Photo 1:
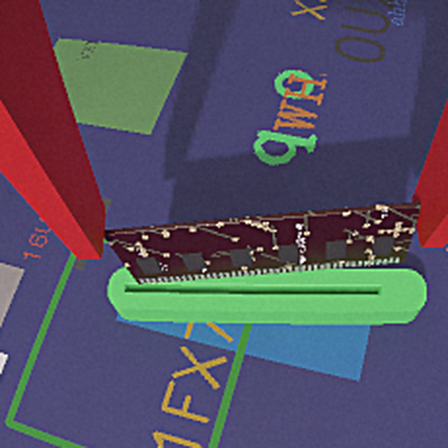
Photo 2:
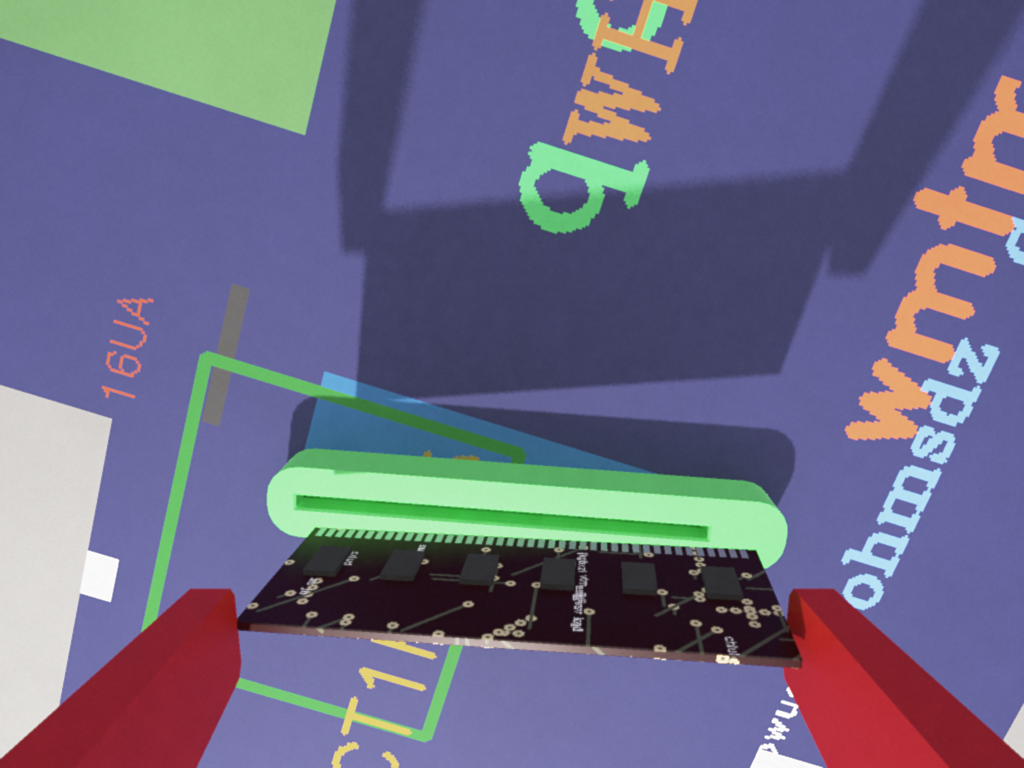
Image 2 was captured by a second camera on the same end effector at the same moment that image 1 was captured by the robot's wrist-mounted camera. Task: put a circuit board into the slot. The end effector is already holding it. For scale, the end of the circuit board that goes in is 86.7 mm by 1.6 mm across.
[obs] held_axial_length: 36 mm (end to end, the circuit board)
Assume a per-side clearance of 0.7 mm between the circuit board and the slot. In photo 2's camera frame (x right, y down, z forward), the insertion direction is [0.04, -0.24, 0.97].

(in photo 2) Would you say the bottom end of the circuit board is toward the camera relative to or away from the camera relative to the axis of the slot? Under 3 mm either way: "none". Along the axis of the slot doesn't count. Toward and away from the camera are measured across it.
none

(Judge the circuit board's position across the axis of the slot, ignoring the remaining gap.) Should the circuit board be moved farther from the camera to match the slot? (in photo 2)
Yes

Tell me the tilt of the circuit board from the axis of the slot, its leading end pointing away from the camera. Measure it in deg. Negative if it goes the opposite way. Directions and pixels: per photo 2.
0

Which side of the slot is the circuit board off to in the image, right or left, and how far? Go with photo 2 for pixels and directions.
Right, 6.0 mm

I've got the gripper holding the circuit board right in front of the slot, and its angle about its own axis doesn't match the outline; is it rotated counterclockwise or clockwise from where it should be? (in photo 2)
It's rotated 4° counterclockwise from where it should be.

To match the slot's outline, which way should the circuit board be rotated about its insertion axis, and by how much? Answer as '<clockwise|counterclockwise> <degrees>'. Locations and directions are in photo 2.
clockwise 4

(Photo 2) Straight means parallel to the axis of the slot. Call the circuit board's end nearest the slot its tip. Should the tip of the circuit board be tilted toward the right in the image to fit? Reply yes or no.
no

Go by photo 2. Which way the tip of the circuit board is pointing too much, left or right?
It points too much to the right.
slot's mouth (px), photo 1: [251, 289]
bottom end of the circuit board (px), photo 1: [269, 271]
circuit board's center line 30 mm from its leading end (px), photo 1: [261, 227]
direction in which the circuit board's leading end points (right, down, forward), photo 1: [0.13, 0.44, 0.89]
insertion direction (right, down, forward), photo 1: [0.05, 0.45, 0.89]
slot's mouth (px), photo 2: [501, 517]
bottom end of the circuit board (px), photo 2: [528, 541]
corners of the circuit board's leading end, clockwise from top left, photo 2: [325, 527], [745, 548], [744, 556], [325, 534]
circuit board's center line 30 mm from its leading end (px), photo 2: [510, 624]
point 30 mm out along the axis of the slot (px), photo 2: [492, 588]
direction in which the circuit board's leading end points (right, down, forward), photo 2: [0.12, -0.24, 0.96]
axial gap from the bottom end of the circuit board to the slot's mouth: 12.4 mm
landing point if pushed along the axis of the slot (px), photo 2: [529, 515]
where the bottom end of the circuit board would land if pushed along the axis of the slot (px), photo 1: [269, 286]
